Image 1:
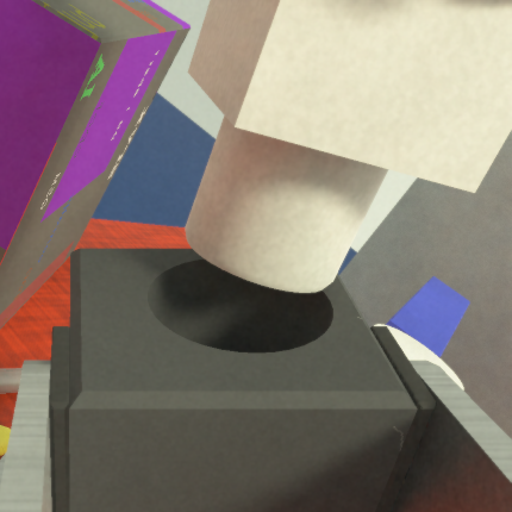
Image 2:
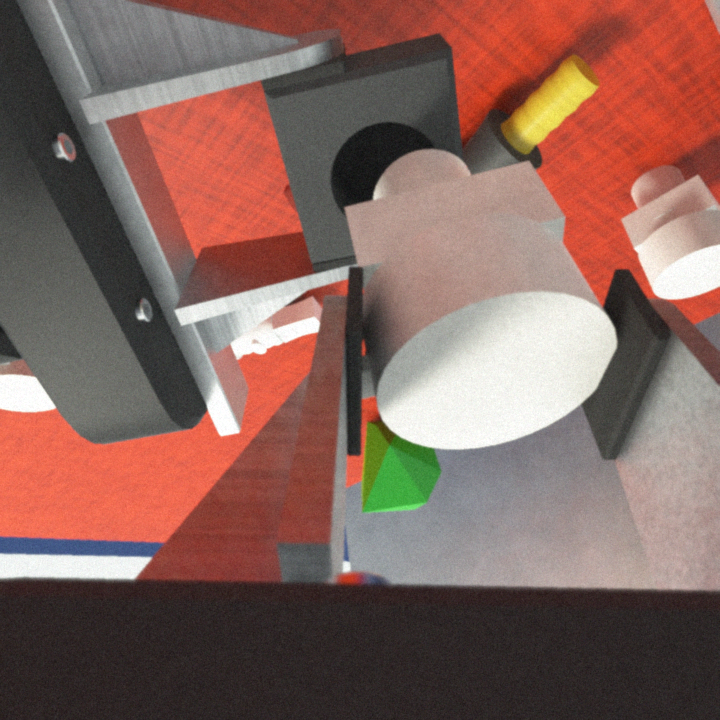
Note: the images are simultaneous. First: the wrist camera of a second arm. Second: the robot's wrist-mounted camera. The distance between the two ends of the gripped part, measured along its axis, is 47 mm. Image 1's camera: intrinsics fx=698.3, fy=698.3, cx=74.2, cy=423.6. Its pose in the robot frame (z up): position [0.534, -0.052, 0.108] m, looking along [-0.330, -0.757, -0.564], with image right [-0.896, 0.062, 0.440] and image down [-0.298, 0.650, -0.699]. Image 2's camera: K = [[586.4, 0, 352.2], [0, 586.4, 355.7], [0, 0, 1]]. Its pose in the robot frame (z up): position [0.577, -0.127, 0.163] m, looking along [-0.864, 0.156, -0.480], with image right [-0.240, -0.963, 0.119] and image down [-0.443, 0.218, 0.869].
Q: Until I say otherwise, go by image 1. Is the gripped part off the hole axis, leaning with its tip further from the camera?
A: No
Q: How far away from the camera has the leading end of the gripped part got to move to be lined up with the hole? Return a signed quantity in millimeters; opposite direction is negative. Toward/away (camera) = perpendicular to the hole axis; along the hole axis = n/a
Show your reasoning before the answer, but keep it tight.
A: Image 1: tip at (256, 257), hole at (238, 300)
Image 2: tip at (421, 193), hole at (387, 180)
Let g be the gap along the axis, d the offset away from image 1's camera, and s the offset to the right in image 1
s ≈ 1.1 mm
In image 1 it looks 5.4 mm out along the axis: 0.87 g + 0.5 d = 5.4
In image 2 it looks 6.2 mm across the axis (right is positive): 0.97 d - 0.23 s = 6.2
Solving: g = 2.4 mm, d = 6.7 mm
Answer: -6.7
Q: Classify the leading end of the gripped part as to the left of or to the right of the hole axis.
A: Right
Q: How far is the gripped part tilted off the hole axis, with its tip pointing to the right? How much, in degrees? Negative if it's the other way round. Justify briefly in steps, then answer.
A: Tip at (256, 257)
20 mm back along its center line: (329, 84)
If it were straight, that would be at (288, 82)
The difference has a component of 41.3 px to the right
At about 9.78 px/mm, that's 41.3 / 9.78 = 4.2 mm
Its tail end leans asin(4.2 / 20) = 12° that way, so its tip points to the left
Answer: -12
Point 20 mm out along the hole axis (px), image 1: (269, 126)
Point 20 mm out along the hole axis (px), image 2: (392, 222)
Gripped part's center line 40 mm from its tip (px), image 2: (482, 347)
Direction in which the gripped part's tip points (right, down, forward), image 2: [-0.14, -0.74, 0.65]
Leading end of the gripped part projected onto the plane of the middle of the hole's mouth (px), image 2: (420, 188)
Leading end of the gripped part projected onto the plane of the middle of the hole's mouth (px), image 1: (252, 275)
